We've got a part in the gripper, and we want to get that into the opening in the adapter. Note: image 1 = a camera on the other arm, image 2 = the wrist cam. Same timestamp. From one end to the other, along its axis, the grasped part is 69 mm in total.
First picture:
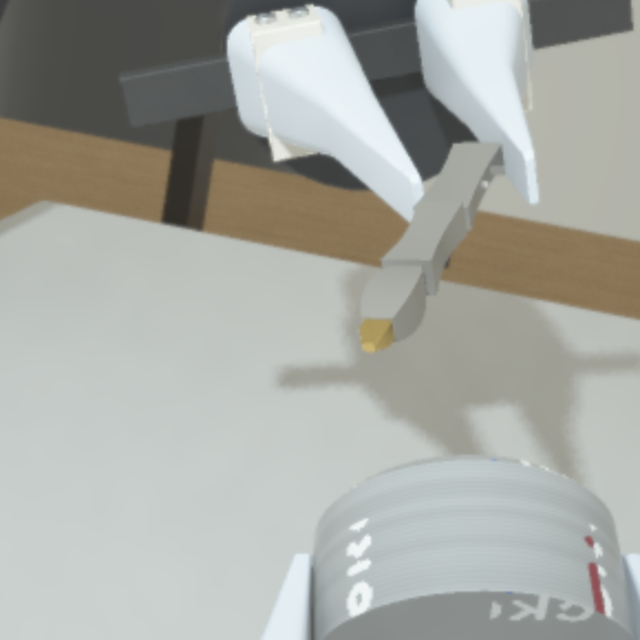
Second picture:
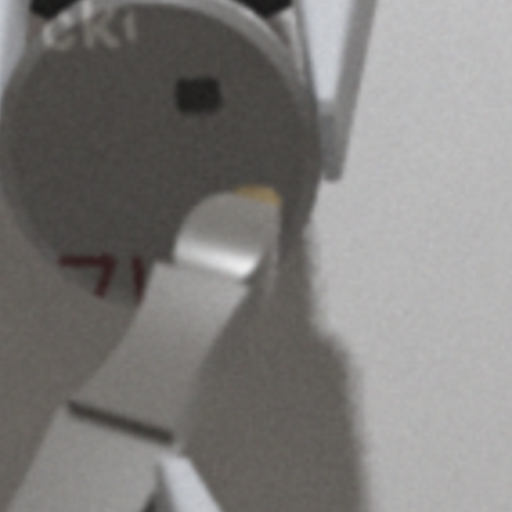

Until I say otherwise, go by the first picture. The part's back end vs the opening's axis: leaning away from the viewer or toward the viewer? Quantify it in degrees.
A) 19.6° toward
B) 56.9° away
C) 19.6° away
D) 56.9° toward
C
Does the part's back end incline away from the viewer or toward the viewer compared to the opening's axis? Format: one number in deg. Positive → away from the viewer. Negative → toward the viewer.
19.6
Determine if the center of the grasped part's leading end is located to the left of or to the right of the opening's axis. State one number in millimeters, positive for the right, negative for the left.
-5.9
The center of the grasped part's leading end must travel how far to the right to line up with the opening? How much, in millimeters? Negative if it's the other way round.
5.9
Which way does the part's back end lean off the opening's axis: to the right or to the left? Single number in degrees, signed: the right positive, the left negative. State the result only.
18.0
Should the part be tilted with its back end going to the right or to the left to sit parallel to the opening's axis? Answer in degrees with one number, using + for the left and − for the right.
18.0
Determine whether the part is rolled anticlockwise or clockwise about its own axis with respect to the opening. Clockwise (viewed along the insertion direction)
clockwise
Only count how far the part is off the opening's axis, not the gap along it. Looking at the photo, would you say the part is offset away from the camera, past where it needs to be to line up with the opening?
Yes
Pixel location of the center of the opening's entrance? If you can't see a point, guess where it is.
(420, 505)
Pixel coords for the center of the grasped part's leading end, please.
(368, 347)
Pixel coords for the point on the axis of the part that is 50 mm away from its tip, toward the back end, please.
(455, 195)
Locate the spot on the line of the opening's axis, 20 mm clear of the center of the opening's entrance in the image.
(413, 362)
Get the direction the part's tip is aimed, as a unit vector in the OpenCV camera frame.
[-0.33, 0.34, -0.88]
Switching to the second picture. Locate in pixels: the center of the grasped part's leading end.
(264, 193)
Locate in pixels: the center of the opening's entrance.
(198, 95)
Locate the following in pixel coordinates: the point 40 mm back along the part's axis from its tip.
(121, 445)
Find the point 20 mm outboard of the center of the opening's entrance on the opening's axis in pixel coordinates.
(195, 117)
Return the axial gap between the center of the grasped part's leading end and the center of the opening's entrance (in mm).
27.3 mm
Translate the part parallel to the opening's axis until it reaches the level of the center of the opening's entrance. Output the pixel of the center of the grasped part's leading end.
(258, 153)
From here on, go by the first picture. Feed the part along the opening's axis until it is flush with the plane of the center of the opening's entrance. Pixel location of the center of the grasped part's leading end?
(371, 533)
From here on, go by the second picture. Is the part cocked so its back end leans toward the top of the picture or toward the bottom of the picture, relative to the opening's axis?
down
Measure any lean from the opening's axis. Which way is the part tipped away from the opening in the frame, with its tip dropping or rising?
rising
